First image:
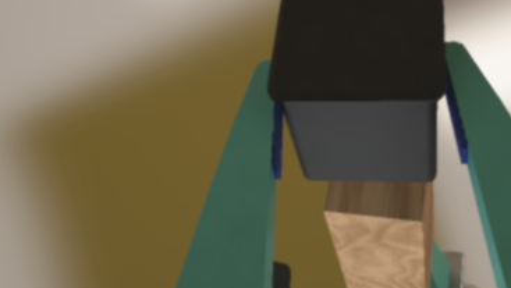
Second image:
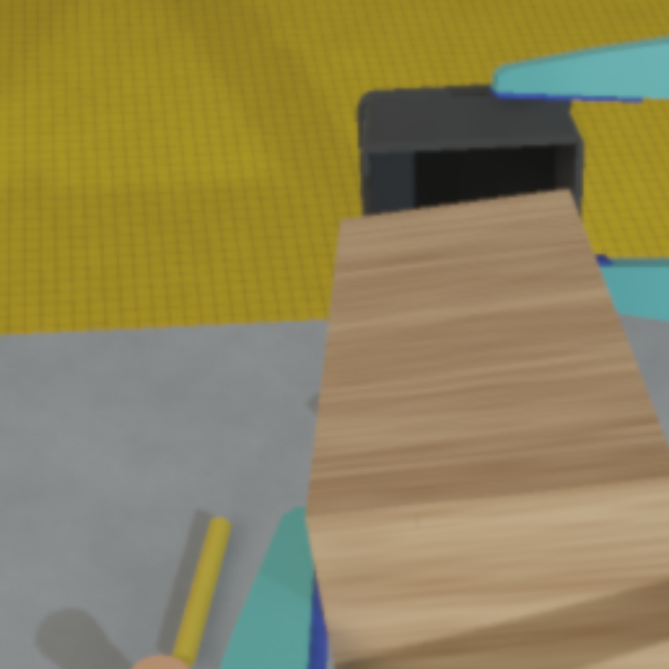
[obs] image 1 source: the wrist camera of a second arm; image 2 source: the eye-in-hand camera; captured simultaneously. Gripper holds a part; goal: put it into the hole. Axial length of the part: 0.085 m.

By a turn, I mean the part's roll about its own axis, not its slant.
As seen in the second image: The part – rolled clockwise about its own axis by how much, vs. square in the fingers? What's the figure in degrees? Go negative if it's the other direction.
0.0
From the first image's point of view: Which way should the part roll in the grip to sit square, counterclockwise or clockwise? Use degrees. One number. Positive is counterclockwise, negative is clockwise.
0.0
